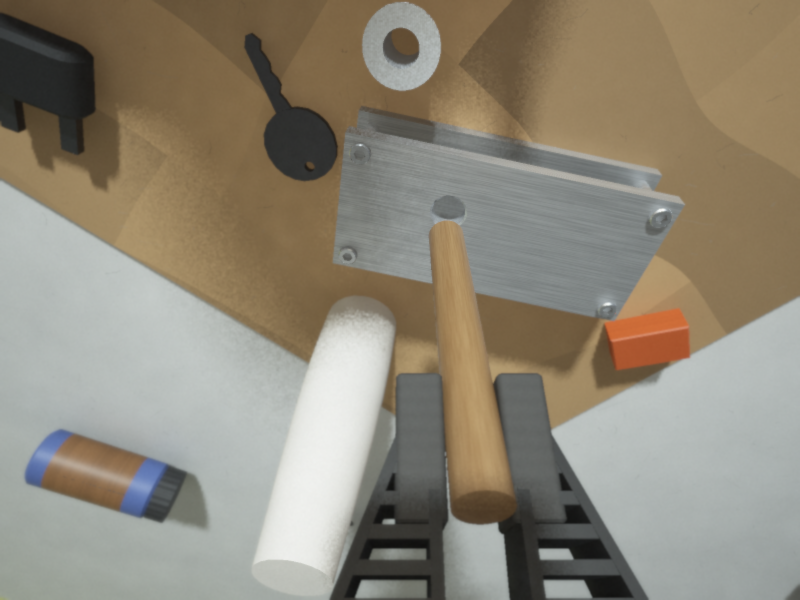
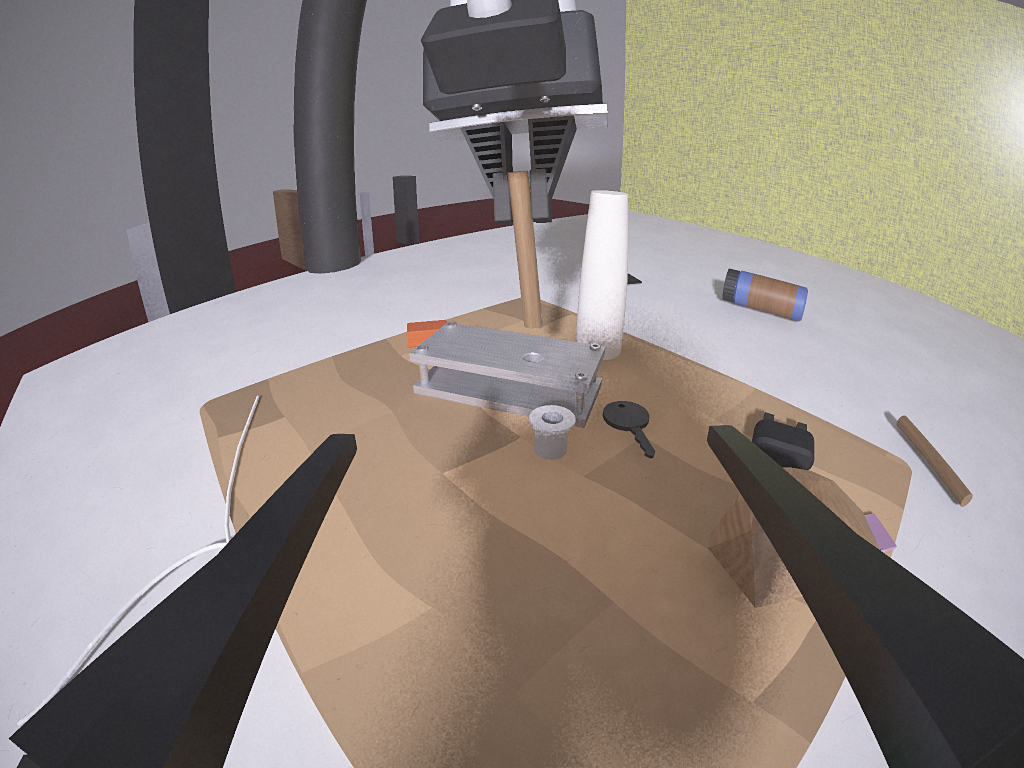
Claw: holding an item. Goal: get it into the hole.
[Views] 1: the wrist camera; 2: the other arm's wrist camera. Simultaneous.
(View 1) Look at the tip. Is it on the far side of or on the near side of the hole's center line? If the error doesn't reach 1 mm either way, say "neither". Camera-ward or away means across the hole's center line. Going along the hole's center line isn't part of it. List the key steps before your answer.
View 1: tip at (445, 236), hole at (448, 212)
View 2: tip at (533, 324), hole at (533, 357)
Let g be the gap along the axis, d the offset away from view 1's camera, and s the offset to the right in view 1
s ≈ -0.2 mm
In view 1 it looks 6.8 mm out along the axis: 0.46 g + 0.89 d = 6.8
In view 2 it looks 18.2 mm out along the axis: 0.89 g + 0.45 d + 0.06 s = 18.2
Solving: g = 22.5 mm, d = -4.0 mm
Final answer: Near side

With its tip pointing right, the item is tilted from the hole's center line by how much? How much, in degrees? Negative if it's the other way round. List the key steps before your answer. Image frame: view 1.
Tip at (445, 236)
50 mm back along its center line: (462, 354)
If it were straight, that would be at (436, 354)
The difference has a component of 25.4 px right
At about 4.72 px/mm, that's 25.4 / 4.72 = 5.4 mm
Its rear end leans asin(5.4 / 50) = 6° that way, so its tip points left
Final answer: -6
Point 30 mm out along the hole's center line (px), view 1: (444, 261)
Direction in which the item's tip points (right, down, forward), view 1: [0.00, -0.61, 0.79]
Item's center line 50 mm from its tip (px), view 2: (524, 236)
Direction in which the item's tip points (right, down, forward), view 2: [0.11, 0.87, 0.49]
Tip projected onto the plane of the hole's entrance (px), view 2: (532, 360)
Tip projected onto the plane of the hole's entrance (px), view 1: (448, 201)
